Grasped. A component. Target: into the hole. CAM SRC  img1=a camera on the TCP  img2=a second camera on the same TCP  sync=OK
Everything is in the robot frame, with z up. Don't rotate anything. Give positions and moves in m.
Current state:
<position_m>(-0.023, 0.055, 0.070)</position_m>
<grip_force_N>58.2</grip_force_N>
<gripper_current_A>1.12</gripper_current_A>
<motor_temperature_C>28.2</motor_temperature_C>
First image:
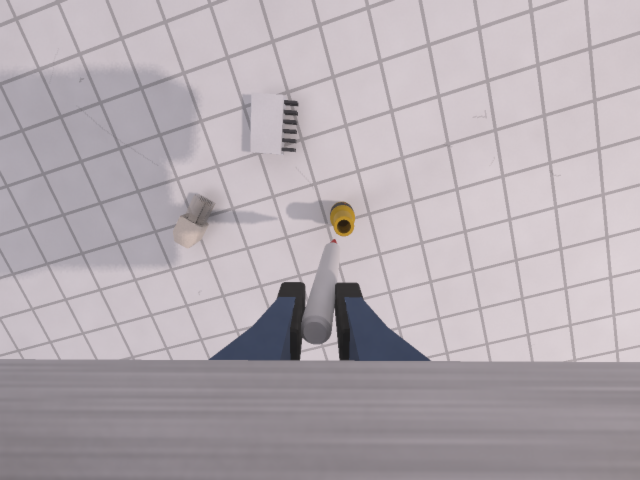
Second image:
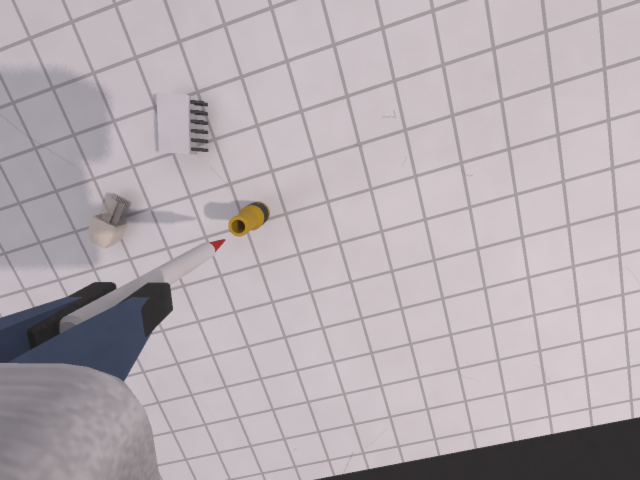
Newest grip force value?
58.2 N
